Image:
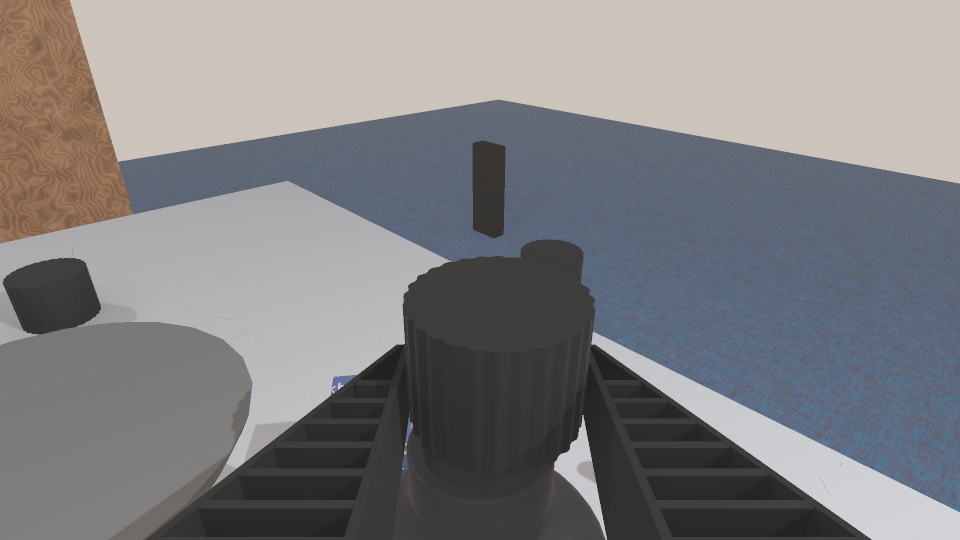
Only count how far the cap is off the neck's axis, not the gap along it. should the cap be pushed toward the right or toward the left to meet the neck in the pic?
toward the left
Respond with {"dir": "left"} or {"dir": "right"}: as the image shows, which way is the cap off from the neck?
{"dir": "right"}
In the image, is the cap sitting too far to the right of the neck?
Yes
